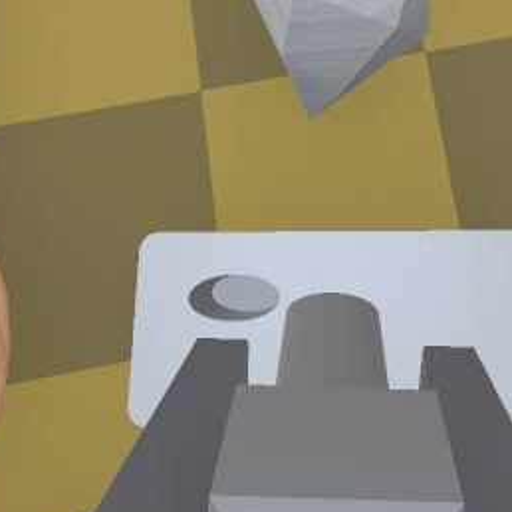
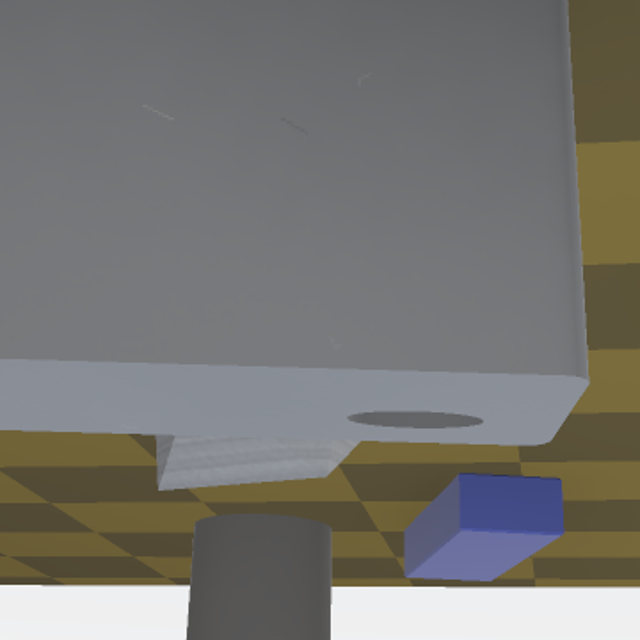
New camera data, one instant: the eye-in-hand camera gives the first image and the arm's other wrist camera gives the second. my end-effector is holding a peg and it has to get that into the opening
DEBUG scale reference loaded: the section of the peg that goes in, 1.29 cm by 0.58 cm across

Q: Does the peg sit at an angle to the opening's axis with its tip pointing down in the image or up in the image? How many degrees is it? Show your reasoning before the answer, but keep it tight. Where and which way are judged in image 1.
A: Tip at [332, 314]
50 mm back along its center line: [331, 478]
If it were straight, that would be at [336, 337]
The difference has a component of 142.1 px down in the image
At about 12.08 px/mm, that's 142.1 / 12.08 = 11.8 mm
Its rear end leans asin(11.8 / 50) = 14° that way, so its tip points up in the image
Answer: Up, 14 degrees
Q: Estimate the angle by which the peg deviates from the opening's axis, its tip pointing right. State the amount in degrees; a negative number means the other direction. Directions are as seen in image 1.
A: 0
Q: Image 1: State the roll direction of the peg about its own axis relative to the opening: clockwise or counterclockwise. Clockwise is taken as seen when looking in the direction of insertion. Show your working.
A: Across its tip, its midline runs from [287, 313] to [378, 316]
Matched to the opening, that would run from [287, 315] to [378, 314]
So it's rolled about 2° clockwise
Answer: Clockwise
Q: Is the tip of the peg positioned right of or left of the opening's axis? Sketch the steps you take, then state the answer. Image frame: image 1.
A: Tip at [332, 314], opening at [234, 297]
Gap along the axis ≈ 11.2 mm
Pushed straight in, it lands at [332, 311]
Its miss has a component of 98.4 px right
Scale that way ≈ 6.78 px/mm
Offset = 98.4 / 6.78 = 14.5 mm
Answer: Right
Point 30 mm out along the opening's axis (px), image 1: [215, 305]
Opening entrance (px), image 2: [415, 419]
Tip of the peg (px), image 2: [263, 527]
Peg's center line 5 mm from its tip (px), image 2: [261, 578]
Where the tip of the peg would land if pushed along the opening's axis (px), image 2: [267, 410]
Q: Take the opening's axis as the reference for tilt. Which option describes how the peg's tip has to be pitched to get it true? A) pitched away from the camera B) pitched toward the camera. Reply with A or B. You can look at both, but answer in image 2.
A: B
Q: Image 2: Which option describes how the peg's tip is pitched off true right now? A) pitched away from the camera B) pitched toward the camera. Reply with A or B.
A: A
